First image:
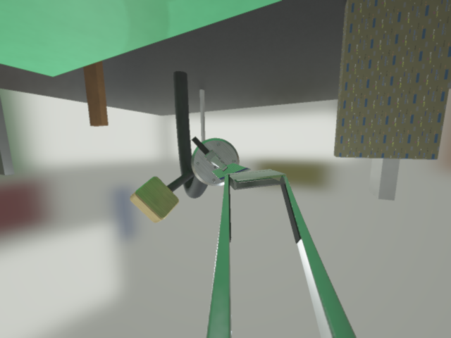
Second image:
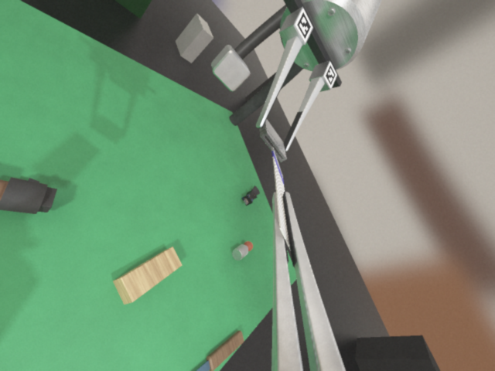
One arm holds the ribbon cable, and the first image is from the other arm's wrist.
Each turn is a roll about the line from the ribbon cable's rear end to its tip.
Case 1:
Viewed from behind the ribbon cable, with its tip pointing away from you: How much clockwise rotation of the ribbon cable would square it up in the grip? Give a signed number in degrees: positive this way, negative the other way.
23

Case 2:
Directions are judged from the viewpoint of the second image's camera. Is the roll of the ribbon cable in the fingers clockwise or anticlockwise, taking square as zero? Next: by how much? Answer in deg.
anticlockwise, 23°

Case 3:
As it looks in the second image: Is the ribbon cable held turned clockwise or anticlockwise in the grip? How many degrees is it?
anticlockwise, 23°

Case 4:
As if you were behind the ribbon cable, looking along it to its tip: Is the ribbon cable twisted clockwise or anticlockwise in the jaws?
anticlockwise
